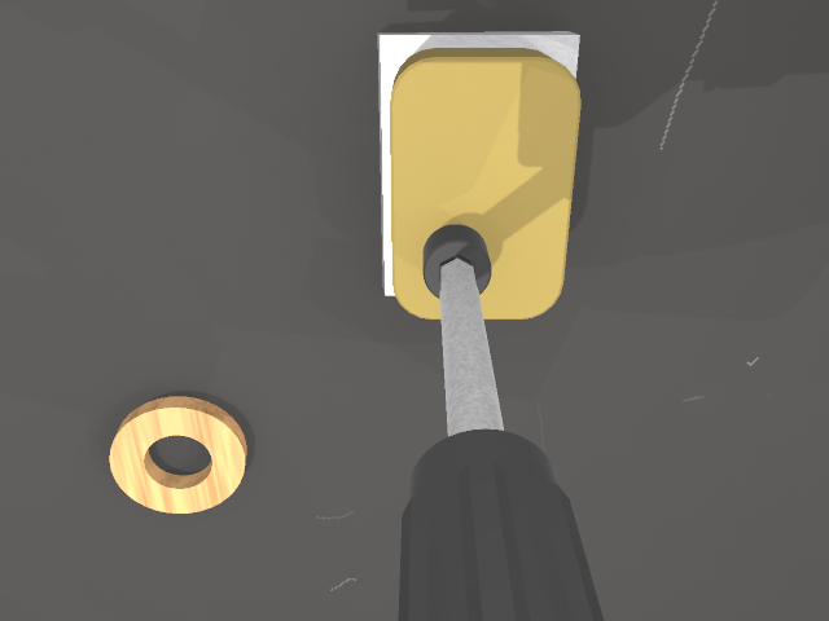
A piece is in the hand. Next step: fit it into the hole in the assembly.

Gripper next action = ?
It's lined up and straight, so guide it straight in.
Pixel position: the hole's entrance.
(457, 272)
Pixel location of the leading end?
(456, 274)
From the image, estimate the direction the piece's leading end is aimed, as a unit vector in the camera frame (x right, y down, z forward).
[0.01, -0.43, 0.90]
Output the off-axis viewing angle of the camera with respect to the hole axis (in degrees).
22.6
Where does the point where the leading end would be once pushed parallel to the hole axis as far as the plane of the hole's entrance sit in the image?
(456, 274)
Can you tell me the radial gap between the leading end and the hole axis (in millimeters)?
0
